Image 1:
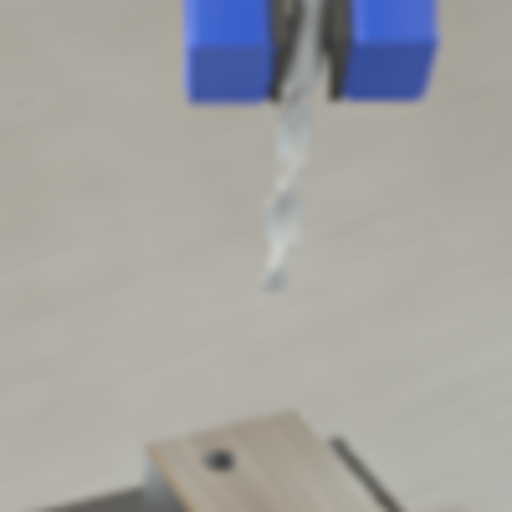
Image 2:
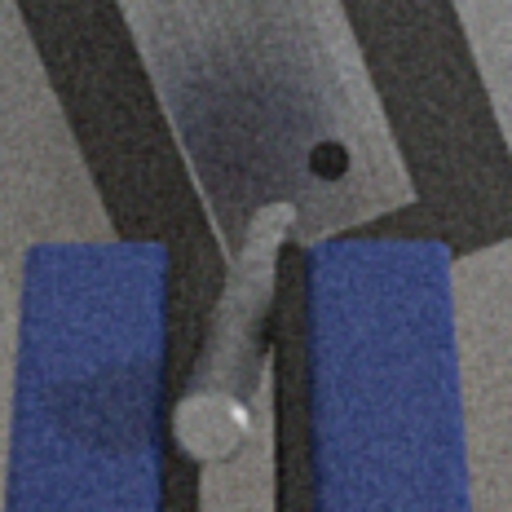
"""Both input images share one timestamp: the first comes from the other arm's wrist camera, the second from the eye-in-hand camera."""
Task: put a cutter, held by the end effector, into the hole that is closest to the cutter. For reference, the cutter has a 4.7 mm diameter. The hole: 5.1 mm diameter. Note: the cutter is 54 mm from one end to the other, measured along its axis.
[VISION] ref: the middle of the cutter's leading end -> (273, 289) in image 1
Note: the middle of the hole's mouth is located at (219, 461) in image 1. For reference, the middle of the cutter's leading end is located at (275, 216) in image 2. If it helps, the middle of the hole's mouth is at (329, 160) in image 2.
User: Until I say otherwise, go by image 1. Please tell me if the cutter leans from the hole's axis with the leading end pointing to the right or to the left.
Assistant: Left
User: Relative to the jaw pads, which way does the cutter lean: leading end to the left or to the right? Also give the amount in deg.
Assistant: Left, 6.0 degrees
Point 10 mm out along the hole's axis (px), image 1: (219, 401)
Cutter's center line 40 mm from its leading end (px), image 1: (310, 7)
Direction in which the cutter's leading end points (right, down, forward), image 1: [-0.07, 0.83, 0.55]
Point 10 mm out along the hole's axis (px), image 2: (335, 178)
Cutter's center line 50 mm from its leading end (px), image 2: (217, 407)
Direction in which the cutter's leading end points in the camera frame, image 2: [0.11, -0.18, 0.98]
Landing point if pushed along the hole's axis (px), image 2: (268, 160)
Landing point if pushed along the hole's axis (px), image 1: (271, 460)
